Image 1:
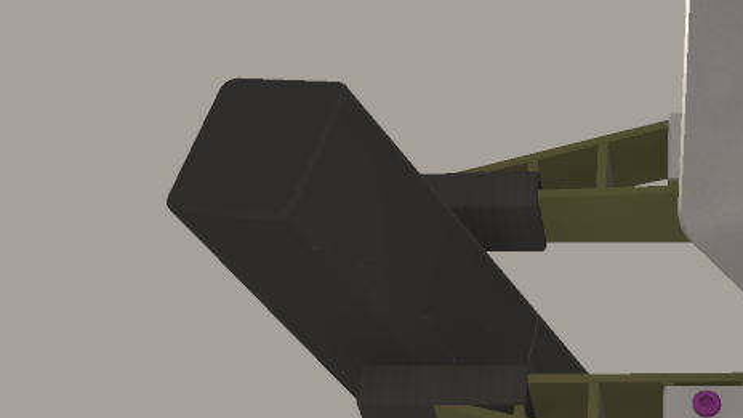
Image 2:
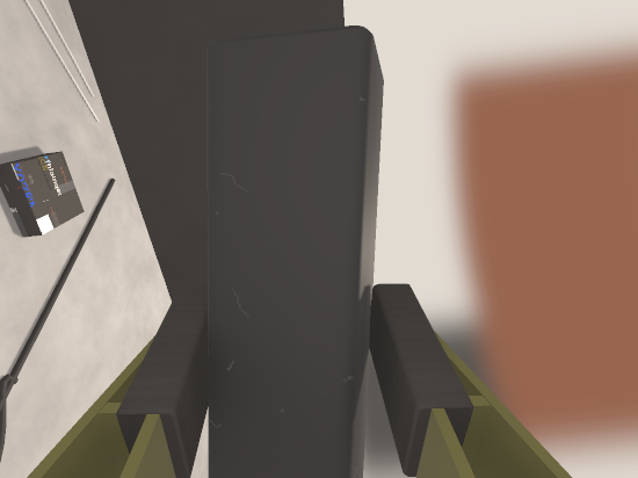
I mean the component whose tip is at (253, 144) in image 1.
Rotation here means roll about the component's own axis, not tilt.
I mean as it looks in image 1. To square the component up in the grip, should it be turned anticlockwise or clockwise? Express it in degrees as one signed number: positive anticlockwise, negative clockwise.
18

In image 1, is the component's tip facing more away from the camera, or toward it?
toward
